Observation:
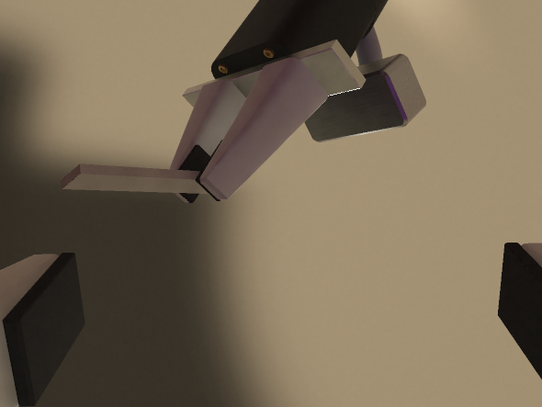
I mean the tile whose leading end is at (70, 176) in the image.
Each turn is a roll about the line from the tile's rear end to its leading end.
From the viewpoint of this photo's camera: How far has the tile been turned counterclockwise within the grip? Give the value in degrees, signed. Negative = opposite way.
15

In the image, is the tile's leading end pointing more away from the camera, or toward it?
toward

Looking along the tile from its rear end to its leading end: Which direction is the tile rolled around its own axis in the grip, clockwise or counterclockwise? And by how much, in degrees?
clockwise, 15 degrees

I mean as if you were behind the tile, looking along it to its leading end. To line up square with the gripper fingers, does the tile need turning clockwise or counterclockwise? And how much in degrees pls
counterclockwise, 15 degrees
